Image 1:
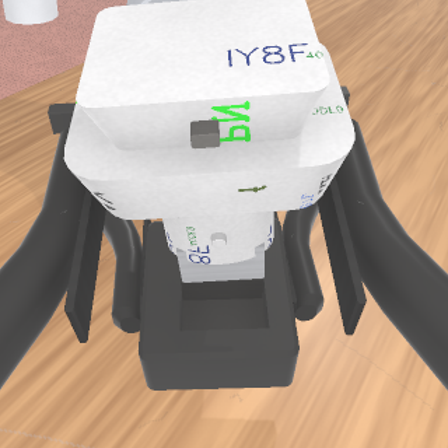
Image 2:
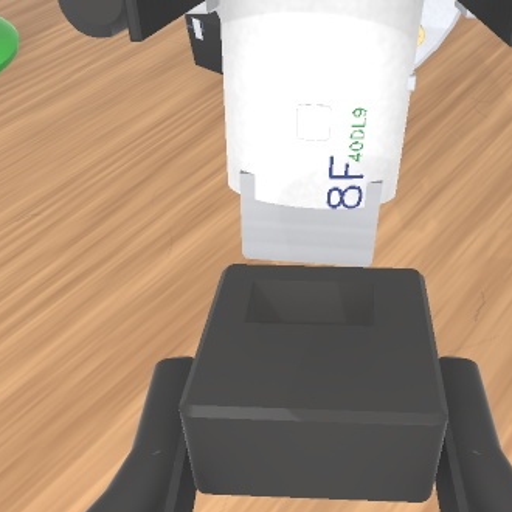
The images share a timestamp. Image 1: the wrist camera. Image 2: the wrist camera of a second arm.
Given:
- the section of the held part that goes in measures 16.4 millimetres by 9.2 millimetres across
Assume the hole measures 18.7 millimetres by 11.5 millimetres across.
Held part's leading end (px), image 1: (222, 261)
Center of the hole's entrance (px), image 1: (223, 304)
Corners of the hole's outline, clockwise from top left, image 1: (180, 282), (263, 279), (269, 328), (179, 330)
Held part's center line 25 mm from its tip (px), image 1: (214, 180)
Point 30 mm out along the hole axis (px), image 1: (222, 217)
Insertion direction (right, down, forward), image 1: [0.03, 0.72, 0.69]
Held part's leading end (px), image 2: (308, 246)
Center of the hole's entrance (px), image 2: (311, 301)
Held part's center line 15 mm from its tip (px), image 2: (314, 129)
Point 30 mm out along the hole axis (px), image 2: (310, 85)
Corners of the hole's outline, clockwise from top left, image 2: (253, 279), (372, 283), (374, 326), (243, 322)
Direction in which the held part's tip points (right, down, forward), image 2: [-0.05, 0.75, 0.65]
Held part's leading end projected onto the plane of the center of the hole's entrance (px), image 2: (309, 314)
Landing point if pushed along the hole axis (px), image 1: (223, 290)

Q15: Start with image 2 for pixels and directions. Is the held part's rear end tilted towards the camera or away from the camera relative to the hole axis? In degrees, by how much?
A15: 0°

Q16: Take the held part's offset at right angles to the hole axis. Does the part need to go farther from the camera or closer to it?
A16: Farther from the camera, by 3 mm.

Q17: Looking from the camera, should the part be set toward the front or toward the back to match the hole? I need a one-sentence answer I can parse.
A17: It should be set toward the back.

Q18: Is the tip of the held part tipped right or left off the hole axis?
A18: Left
